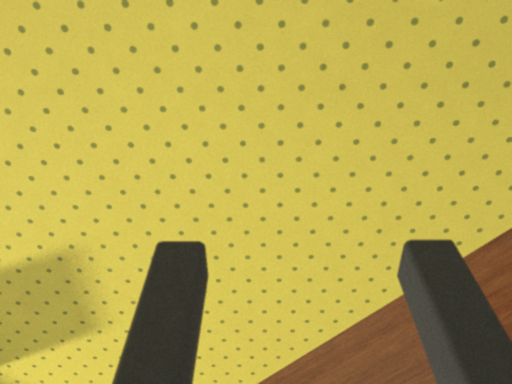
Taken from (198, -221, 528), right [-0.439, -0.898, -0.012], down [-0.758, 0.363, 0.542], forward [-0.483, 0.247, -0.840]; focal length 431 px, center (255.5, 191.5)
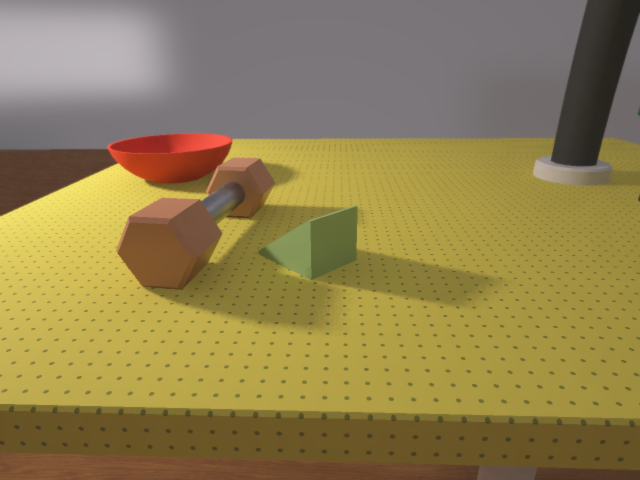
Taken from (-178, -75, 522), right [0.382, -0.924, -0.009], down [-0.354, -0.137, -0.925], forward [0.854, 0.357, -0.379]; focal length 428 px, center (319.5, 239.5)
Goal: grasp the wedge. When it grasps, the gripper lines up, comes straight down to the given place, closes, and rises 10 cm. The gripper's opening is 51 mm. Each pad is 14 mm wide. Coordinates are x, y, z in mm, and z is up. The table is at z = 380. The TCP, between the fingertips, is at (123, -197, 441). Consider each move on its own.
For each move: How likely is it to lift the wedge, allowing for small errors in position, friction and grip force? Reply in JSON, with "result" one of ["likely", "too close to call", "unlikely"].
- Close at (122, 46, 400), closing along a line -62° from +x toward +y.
{"result": "unlikely"}
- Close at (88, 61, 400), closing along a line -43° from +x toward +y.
{"result": "unlikely"}
